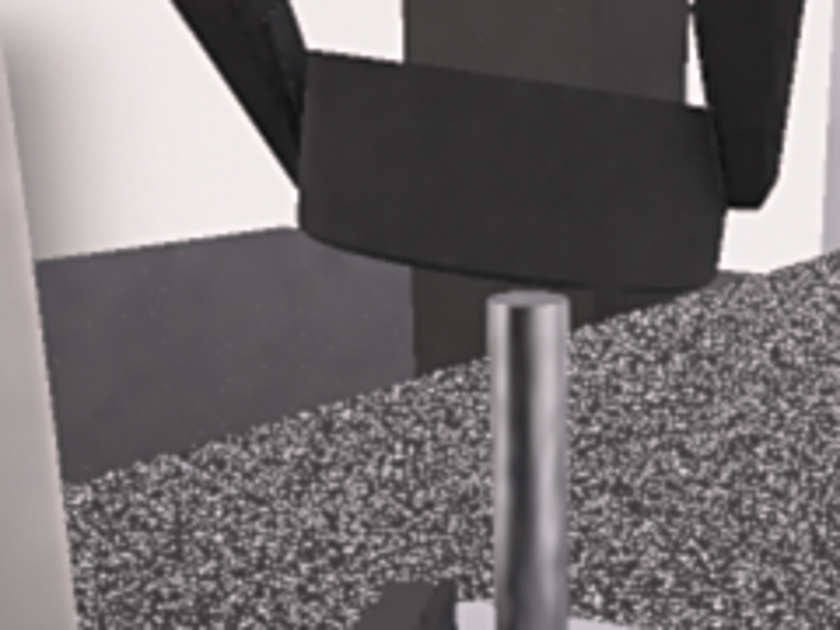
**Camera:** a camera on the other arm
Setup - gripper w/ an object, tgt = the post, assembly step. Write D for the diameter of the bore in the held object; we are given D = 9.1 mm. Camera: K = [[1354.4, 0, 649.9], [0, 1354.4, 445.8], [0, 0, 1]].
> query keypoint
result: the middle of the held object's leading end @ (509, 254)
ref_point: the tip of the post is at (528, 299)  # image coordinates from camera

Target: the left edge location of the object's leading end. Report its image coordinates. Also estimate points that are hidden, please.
(297, 226)
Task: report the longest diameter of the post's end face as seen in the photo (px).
80 px
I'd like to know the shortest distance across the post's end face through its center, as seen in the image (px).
14 px
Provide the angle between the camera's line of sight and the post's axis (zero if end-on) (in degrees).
80 deg
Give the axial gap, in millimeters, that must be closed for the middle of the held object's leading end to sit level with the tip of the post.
5 mm
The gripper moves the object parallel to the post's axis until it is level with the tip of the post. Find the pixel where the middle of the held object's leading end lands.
(510, 304)
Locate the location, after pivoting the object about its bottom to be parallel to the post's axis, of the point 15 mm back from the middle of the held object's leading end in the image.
(507, 94)
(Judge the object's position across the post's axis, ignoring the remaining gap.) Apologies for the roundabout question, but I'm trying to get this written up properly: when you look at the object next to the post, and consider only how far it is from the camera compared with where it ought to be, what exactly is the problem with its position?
It's too close to the camera
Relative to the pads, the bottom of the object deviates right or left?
left
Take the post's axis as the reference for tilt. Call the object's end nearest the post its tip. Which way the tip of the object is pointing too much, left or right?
It points too much to the left.
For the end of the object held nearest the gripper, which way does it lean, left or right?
right
